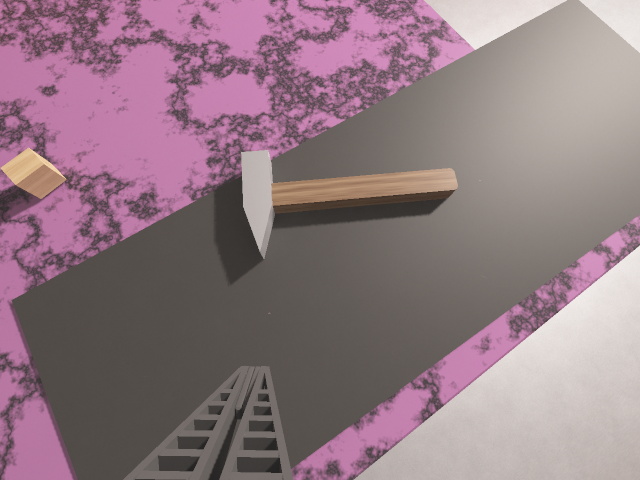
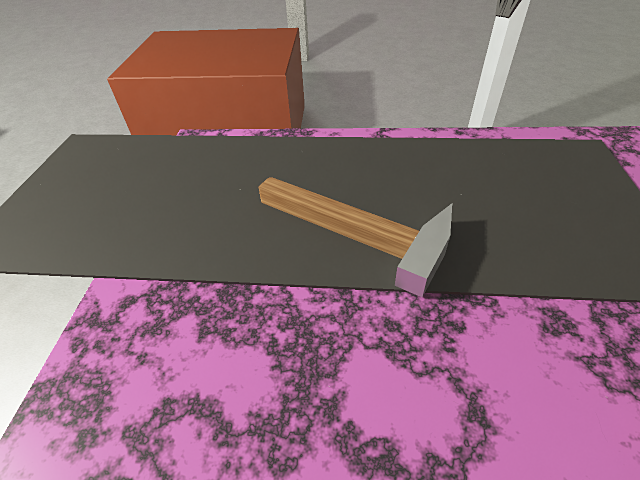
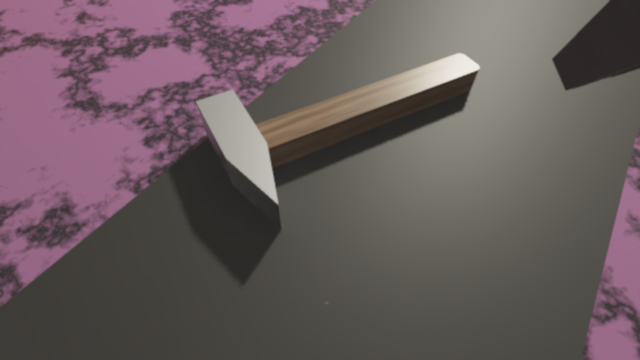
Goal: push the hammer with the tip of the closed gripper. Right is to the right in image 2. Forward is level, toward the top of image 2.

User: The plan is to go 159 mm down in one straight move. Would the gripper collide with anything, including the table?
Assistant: Yes
